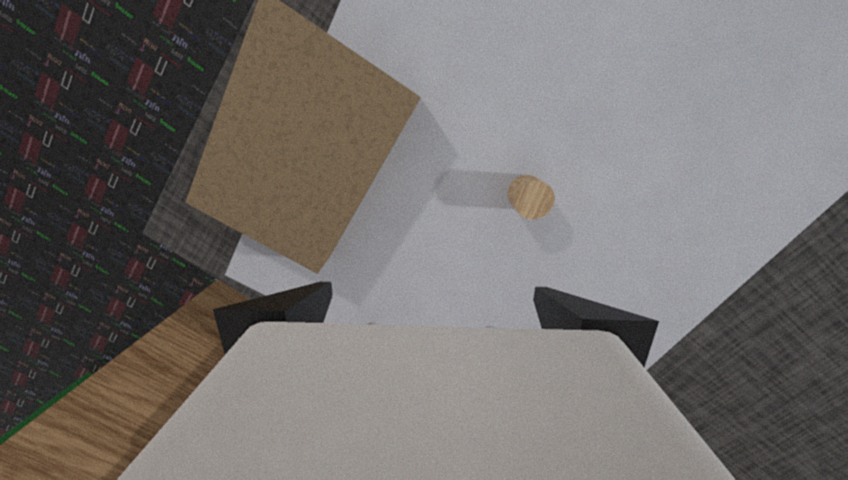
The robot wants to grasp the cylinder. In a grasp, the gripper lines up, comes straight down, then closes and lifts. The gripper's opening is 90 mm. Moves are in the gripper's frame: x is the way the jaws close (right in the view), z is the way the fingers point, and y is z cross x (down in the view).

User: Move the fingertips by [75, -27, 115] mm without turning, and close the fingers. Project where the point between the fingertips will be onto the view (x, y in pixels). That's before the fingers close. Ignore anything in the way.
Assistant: [536, 182]

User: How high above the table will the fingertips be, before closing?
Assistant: 11 mm

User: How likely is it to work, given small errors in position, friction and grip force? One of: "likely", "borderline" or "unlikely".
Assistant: likely

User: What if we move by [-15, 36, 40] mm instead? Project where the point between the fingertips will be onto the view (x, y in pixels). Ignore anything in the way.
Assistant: [407, 308]

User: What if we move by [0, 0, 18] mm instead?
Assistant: [432, 272]

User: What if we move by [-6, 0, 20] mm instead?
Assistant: [421, 270]

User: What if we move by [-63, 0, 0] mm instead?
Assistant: [292, 287]
